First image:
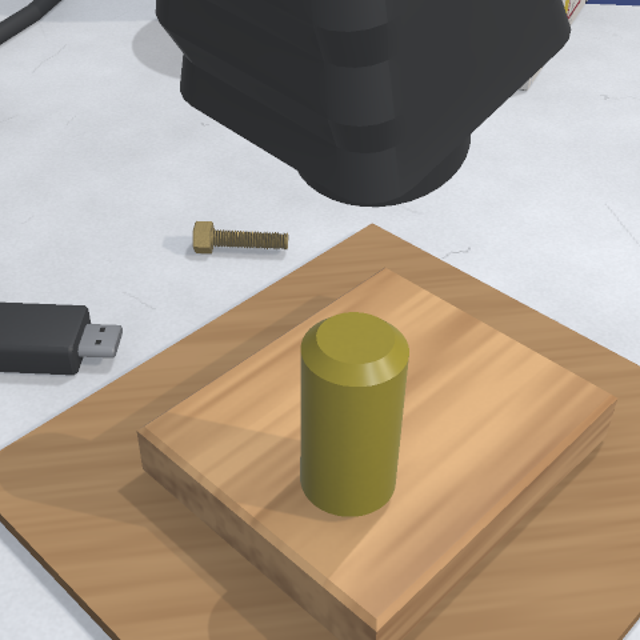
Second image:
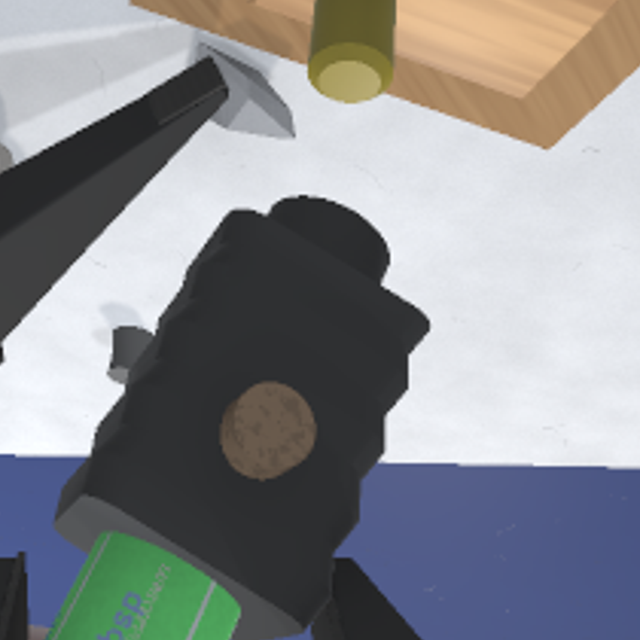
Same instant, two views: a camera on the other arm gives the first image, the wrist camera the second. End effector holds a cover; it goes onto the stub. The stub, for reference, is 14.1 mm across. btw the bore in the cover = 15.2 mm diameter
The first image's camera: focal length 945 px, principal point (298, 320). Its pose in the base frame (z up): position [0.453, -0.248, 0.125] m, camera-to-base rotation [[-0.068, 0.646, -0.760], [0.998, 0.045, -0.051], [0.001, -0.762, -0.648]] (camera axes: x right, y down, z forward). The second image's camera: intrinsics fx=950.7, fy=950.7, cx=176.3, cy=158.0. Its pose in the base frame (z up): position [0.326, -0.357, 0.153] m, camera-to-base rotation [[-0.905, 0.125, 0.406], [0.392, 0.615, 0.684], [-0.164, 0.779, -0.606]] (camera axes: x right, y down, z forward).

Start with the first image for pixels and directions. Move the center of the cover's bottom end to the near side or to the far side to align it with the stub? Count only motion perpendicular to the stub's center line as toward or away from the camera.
Far side
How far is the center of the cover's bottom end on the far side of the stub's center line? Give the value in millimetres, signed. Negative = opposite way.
-1.9
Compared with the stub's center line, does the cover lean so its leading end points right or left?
Right
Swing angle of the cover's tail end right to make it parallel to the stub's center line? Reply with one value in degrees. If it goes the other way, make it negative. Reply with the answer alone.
7
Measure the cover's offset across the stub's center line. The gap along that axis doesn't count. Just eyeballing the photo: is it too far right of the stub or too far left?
It's too far right.
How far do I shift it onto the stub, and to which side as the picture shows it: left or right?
1.5 mm to the left
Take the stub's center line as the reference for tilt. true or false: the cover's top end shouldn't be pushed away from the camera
false
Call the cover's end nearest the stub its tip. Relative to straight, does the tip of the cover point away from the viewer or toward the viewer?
away
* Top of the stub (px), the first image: (355, 337)
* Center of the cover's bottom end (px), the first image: (380, 141)
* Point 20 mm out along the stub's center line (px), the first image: (362, 206)
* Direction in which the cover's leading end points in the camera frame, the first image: [0.14, 0.56, 0.81]
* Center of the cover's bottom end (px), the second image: (327, 238)
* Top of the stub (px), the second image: (349, 82)
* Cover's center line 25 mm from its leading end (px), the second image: (260, 380)
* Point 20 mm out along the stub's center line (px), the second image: (342, 179)
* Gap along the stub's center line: 29.7 mm
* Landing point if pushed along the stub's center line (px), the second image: (340, 90)
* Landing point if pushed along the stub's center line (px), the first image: (366, 347)
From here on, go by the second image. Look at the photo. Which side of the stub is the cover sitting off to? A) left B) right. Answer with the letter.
A
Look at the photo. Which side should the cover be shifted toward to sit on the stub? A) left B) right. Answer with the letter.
B
